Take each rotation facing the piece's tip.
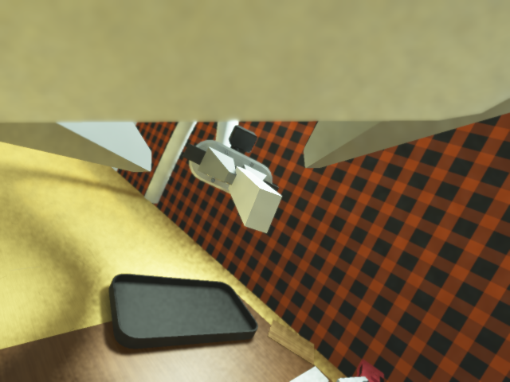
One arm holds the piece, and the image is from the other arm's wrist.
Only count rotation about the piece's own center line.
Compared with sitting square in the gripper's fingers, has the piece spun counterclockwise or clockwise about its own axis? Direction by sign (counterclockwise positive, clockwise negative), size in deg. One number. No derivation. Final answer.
5

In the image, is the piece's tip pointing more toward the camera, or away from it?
toward

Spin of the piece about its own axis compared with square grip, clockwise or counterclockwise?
counterclockwise
